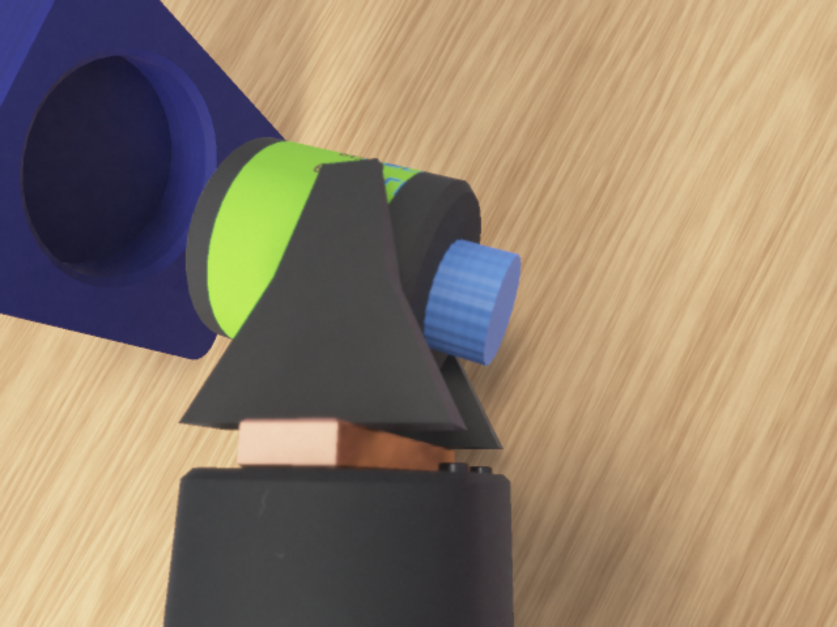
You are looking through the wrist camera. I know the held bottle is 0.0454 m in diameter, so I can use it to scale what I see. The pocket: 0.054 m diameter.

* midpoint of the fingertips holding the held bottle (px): x=390, y=219
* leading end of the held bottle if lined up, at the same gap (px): x=261, y=216
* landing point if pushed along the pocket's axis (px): x=125, y=195

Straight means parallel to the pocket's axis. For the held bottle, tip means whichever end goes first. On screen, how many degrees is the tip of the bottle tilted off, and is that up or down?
2.4°, down
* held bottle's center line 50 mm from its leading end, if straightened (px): x=456, y=308
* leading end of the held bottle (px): x=251, y=238
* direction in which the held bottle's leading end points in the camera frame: [-0.91, -0.28, 0.30]
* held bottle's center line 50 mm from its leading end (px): x=459, y=298

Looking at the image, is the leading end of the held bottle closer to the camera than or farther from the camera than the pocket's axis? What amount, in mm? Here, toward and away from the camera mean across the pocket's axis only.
closer, 1.1 mm
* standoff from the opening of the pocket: 37.4 mm
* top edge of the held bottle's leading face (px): x=276, y=149
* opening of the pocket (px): x=135, y=175
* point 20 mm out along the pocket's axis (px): x=200, y=196
